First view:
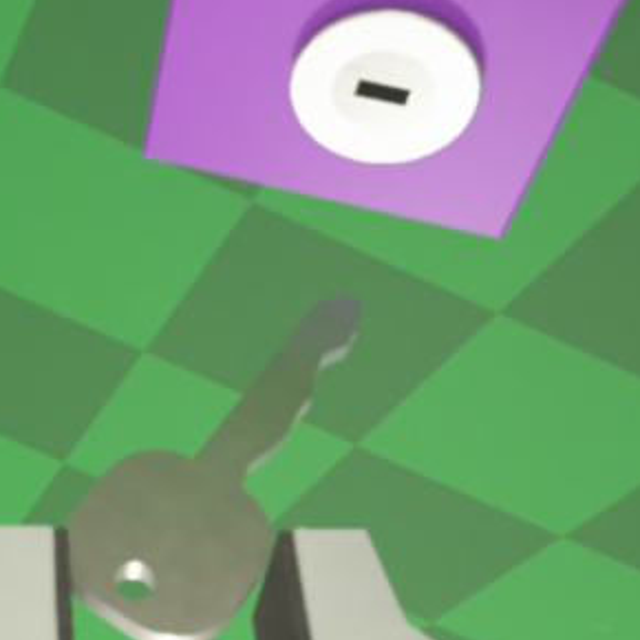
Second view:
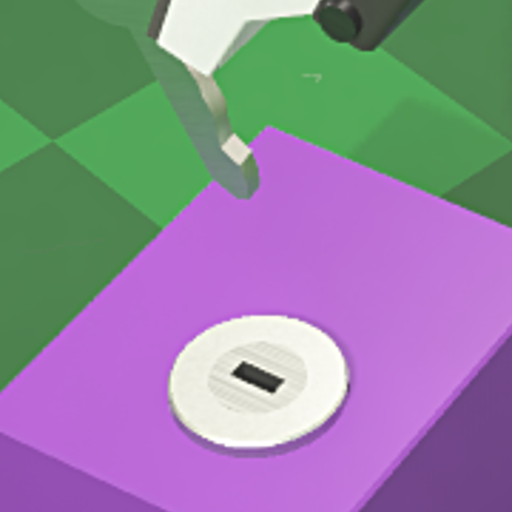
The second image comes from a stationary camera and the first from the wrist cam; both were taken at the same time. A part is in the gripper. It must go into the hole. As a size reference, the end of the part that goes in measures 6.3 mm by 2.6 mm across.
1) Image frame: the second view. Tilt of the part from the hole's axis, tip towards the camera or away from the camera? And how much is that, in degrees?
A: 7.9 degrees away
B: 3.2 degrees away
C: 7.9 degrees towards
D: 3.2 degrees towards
C

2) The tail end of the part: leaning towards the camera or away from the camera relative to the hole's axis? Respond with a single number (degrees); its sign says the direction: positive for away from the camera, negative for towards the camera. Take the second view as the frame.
7.9

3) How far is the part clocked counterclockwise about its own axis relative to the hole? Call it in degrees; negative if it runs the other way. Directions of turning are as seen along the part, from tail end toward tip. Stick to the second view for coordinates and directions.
2.0

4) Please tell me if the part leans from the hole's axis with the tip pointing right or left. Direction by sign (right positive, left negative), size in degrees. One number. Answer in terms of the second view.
19.9

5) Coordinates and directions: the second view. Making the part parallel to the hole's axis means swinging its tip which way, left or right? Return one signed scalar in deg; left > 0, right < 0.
19.9

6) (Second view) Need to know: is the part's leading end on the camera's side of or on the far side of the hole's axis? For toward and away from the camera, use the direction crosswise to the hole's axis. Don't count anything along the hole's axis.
camera's side

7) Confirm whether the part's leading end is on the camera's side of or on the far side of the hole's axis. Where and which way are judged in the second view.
camera's side

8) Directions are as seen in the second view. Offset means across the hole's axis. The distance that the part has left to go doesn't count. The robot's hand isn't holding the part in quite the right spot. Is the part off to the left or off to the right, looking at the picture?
It's off to the right.
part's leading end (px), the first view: (352, 305)
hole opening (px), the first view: (382, 92)
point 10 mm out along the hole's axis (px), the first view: (370, 148)
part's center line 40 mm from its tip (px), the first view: (145, 573)
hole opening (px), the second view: (257, 377)
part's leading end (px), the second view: (248, 192)
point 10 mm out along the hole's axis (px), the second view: (253, 321)
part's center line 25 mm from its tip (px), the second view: (160, 32)
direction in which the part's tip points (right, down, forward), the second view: [0.31, 0.78, 0.54]
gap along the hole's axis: 0.0337 m
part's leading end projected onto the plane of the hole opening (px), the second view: (264, 388)
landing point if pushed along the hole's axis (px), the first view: (394, 103)

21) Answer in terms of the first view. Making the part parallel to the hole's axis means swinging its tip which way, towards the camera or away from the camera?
away

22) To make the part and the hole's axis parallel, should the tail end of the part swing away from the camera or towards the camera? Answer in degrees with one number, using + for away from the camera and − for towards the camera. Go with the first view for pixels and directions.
-4.3
